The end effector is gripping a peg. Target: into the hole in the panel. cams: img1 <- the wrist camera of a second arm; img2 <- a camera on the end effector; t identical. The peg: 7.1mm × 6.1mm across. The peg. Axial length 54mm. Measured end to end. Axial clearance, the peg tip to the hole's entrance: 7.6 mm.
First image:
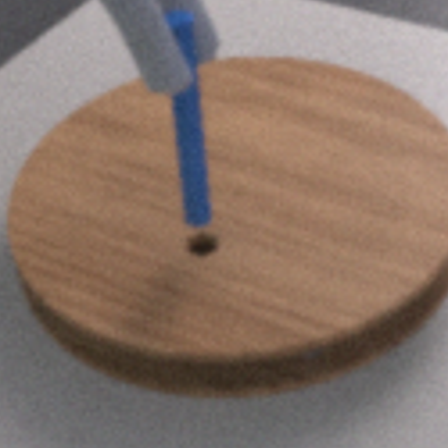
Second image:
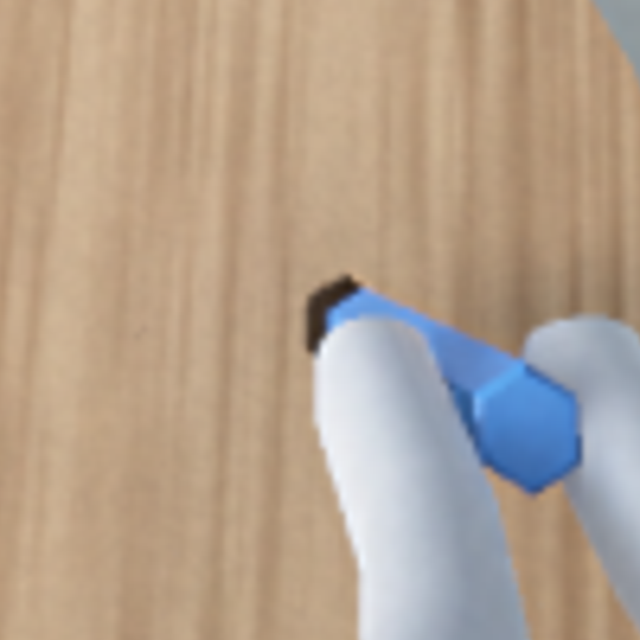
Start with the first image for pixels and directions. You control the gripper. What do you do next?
Roll the peg 6 degrees clockwise, as seen from its tail end. Then guide it straight in.
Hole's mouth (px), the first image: (201, 244)
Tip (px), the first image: (198, 219)
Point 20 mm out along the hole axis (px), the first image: (192, 178)
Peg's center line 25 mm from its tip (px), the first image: (189, 132)
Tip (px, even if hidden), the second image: (365, 334)
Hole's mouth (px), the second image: (348, 325)
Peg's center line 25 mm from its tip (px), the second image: (427, 369)
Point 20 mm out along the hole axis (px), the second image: (399, 352)
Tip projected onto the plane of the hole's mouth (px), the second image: (347, 324)
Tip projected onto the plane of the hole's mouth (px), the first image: (201, 244)
